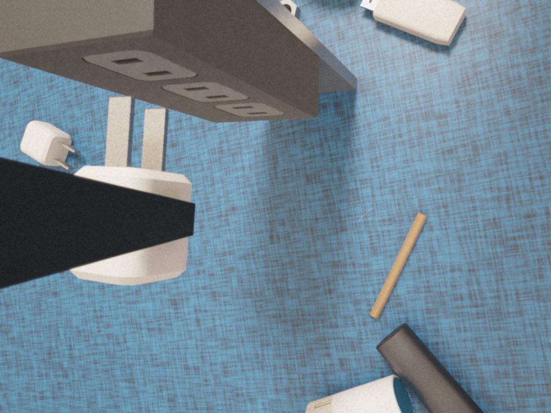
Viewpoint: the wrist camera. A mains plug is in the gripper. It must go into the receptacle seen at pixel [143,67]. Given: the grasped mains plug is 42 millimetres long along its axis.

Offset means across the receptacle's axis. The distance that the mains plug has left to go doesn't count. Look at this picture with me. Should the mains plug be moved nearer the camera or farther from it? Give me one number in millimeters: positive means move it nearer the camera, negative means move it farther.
-14 mm
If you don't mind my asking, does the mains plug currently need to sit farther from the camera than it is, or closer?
farther
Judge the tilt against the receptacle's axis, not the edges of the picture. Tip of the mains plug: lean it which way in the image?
Left
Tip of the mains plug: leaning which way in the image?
Right
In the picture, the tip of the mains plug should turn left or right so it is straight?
left
